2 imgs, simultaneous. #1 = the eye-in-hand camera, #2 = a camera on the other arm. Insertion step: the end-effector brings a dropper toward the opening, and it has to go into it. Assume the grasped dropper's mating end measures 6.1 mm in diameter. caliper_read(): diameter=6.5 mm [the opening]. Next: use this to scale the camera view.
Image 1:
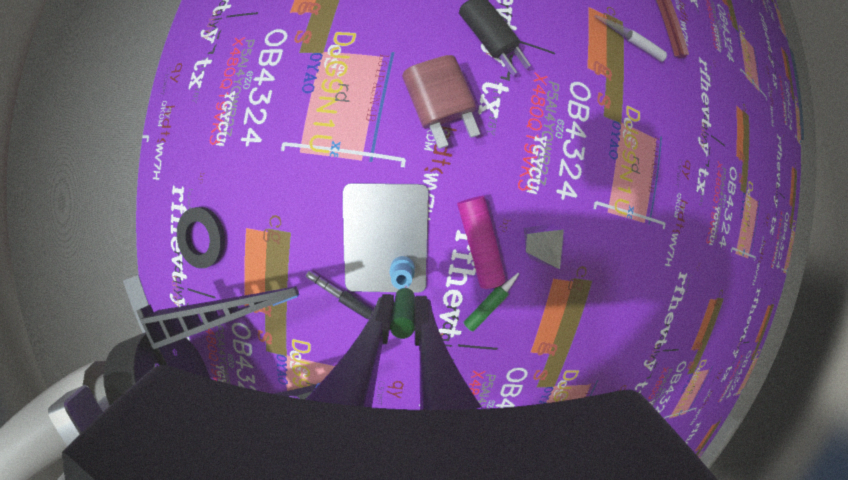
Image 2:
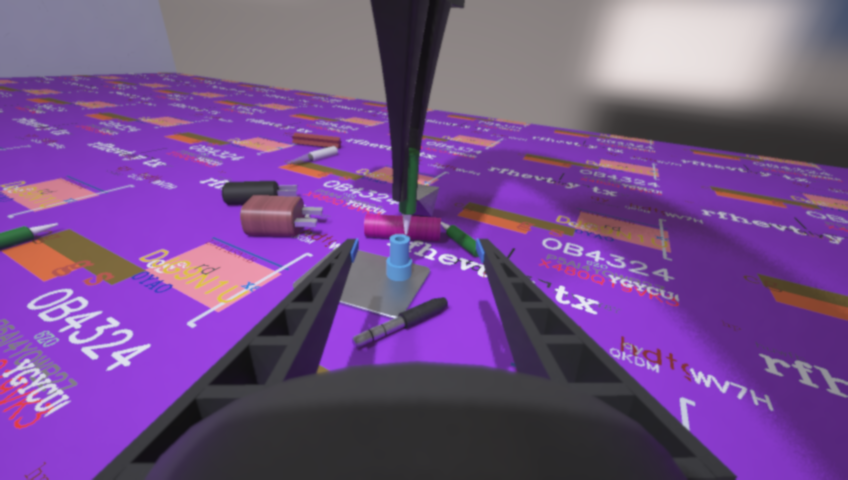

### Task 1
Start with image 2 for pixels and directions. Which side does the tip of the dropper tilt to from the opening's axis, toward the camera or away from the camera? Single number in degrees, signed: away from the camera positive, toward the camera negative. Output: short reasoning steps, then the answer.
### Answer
If it were straight, the dropper would be seen about 62° from end-on
It's seen about 60° from end-on
Its rear end leans 62 - 60 = 2° toward the camera, so its tip points away from the camera
Answer: 2
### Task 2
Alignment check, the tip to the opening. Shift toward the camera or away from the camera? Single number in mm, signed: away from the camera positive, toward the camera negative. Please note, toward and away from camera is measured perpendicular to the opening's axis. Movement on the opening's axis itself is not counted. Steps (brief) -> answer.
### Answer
Image 2: tip at (406, 233), opening at (399, 238)
Image 1: tip at (406, 286), opening at (401, 279)
Let g be the gap along the axis, d the offset away from image 2's camera, and s the offset to the right in image 2
s ≈ 3.9 mm
In image 2 it looks 3.3 mm out along the axis: 0.88 g + 0.48 d = 3.3
In image 1 it looks 3.0 mm across the axis (right is positive): 0.9 d + 0.44 s = 3.0
Solving: g = 3.0 mm, d = 1.4 mm
Answer: -1.4
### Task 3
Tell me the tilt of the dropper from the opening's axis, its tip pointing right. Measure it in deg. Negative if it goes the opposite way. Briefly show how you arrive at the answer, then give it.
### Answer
Tip at (406, 233)
50 mm back along its center line: (409, 157)
If it were straight, that would be at (408, 156)
The difference has a component of 1.1 px right
At about 1.76 px/mm, that's 1.1 / 1.76 = 0.6 mm
Its rear end leans asin(0.6 / 50) = 1° that way, so its tip points left
Answer: -1
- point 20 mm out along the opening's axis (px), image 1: (400, 291)
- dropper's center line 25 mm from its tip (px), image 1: (404, 302)
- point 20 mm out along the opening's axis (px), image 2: (400, 210)
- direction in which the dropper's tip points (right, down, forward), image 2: [-0.07, 0.86, 0.51]
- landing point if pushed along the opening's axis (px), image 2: (405, 238)
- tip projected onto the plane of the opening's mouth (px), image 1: (406, 284)
